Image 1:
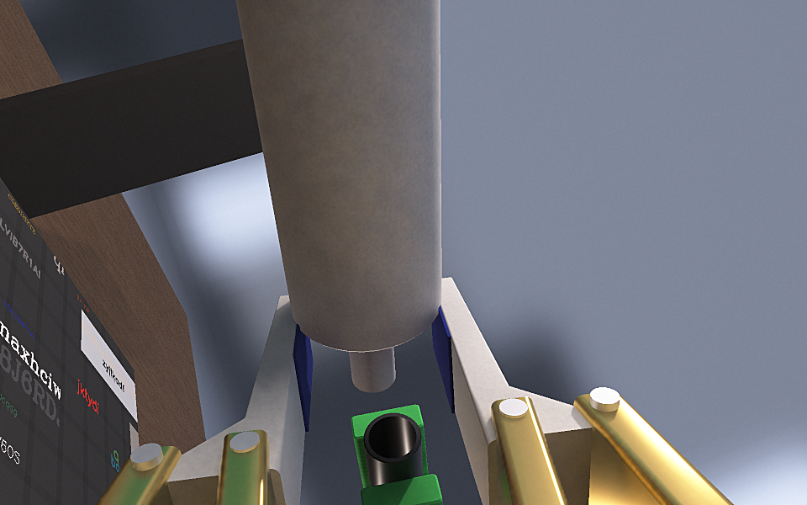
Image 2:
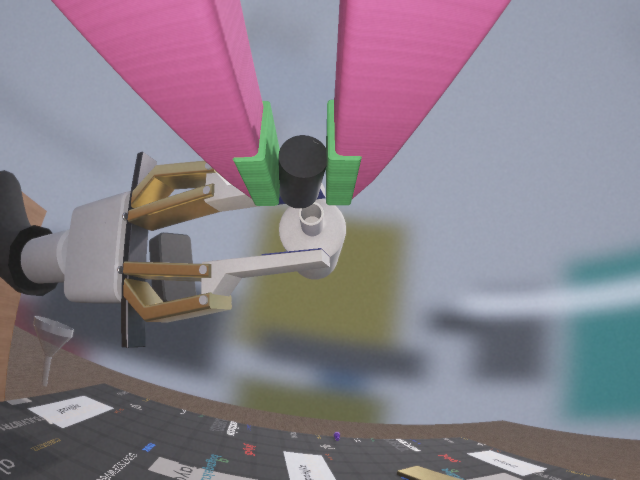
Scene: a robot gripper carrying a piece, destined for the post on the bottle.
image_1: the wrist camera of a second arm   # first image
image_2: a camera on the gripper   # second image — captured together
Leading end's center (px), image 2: (299,190)
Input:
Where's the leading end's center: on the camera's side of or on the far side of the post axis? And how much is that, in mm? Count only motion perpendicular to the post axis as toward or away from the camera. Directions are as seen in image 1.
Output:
Camera's side, 4.0 mm
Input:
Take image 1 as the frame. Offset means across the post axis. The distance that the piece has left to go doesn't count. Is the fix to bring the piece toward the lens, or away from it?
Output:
Away from the lens, 4.0 mm.
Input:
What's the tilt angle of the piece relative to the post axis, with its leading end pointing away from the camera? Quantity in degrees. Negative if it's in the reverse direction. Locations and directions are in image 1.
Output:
-6
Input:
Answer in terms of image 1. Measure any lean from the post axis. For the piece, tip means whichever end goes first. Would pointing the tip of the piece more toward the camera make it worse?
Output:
Yes
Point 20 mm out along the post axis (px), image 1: (378,429)
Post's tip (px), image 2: (311,213)
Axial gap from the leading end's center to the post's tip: 18.8 mm
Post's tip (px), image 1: (373,377)
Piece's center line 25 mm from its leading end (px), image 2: (303,159)
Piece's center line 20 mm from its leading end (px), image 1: (396,475)
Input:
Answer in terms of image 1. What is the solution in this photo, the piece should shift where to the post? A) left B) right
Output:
A
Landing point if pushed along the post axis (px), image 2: (301,206)
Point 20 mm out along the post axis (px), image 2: (309,196)
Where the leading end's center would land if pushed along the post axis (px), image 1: (388,387)
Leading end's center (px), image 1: (392,436)
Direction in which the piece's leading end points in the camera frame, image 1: [-0.04, -0.76, -0.65]
